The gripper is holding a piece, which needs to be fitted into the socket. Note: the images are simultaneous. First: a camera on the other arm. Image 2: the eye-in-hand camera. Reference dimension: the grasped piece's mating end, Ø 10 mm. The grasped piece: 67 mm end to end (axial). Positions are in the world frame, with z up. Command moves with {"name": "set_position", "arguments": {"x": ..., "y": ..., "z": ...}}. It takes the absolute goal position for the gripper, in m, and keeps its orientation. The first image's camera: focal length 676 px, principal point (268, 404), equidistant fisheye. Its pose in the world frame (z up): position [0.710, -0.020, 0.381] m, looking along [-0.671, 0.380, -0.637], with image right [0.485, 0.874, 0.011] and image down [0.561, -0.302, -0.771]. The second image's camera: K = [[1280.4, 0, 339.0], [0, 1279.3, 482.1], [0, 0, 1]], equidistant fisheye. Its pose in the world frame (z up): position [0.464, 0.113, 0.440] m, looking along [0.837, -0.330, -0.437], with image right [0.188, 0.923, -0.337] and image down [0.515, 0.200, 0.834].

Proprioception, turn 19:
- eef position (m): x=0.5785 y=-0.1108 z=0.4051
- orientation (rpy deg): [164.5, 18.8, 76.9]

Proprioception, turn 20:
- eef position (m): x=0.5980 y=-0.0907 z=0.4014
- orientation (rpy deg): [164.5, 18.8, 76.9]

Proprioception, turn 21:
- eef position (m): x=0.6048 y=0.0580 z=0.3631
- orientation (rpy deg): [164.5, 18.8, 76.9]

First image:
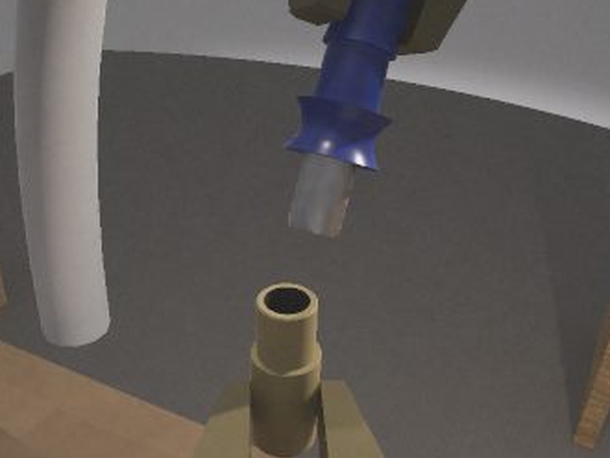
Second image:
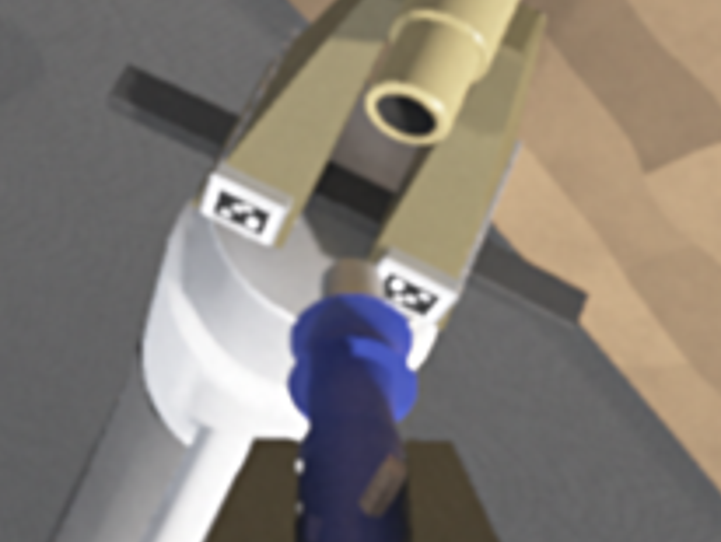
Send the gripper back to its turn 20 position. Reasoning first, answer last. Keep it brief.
Now at x=0.6048 y=0.0580 z=0.3631
Move by x=-0.0068 y=-0.1487 z=0.0383
x: 0.6048 - 0.0068 = 0.5980
y: 0.0580 - 0.1487 = -0.0907
z: 0.3631 + 0.0383 = 0.4014
Answer: {"name": "set_position", "arguments": {"x": 0.5980, "y": -0.0907, "z": 0.4014}}

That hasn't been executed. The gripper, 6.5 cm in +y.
{"name": "set_position", "arguments": {"x": 0.6048, "y": 0.1230, "z": 0.3631}}

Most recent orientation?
[164.5, 18.8, 76.9]

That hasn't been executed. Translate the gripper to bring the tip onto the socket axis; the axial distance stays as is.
{"name": "set_position", "arguments": {"x": 0.5927, "y": 0.0600, "z": 0.3642}}
